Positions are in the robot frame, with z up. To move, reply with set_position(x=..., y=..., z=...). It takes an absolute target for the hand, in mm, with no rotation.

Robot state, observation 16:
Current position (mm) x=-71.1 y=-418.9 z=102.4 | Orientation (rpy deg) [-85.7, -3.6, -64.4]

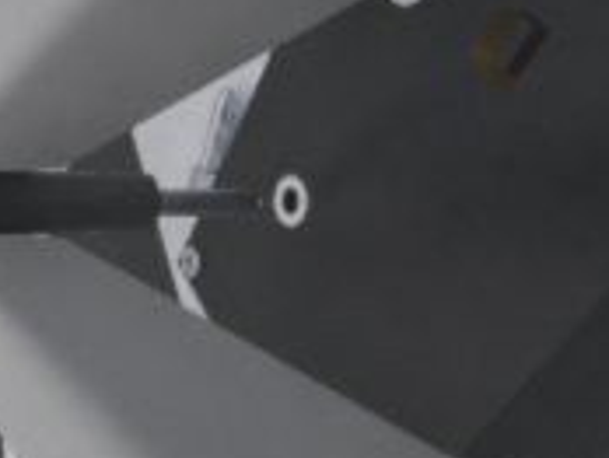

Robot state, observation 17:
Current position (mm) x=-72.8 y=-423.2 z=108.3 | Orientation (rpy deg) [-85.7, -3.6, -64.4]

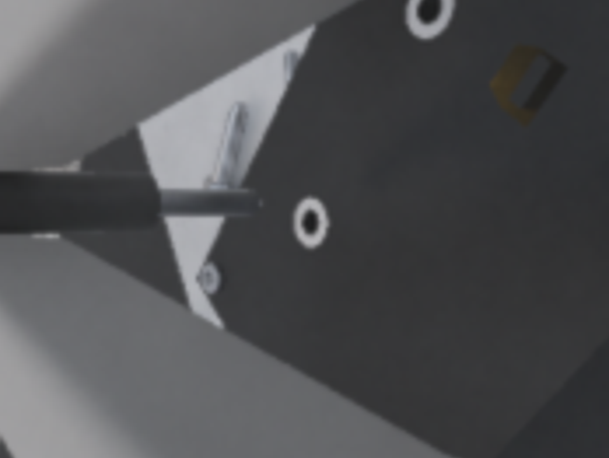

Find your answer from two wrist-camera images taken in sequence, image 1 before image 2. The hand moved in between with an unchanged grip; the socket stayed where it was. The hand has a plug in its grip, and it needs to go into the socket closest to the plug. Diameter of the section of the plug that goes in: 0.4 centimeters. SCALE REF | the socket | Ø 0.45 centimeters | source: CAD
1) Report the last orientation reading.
[-85.7, -3.6, -64.4]
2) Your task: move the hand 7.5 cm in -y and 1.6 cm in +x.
set_position(x=-56.8, y=-498.2, z=108.3)
